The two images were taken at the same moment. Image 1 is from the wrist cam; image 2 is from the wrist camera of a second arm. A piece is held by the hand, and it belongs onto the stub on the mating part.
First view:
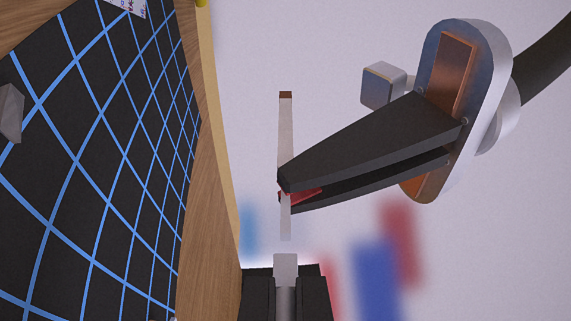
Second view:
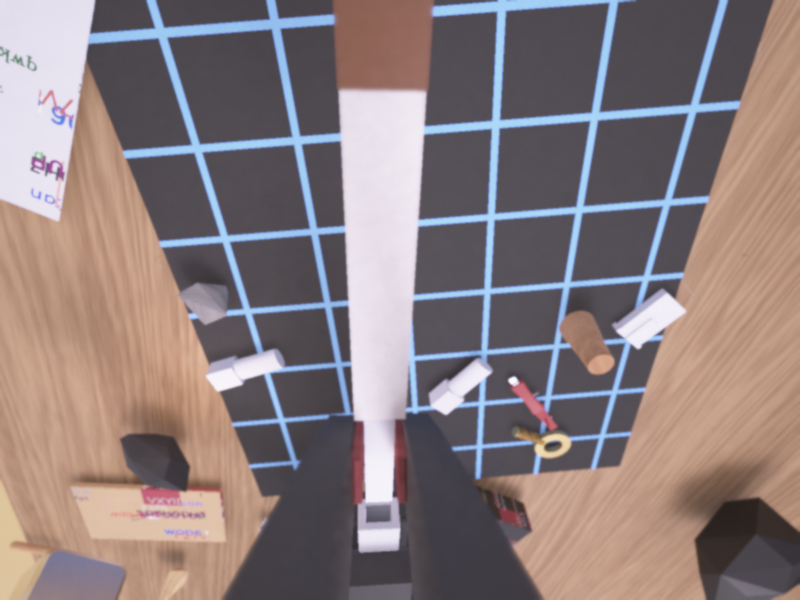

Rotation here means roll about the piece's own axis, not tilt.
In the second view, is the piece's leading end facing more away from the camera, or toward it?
Toward
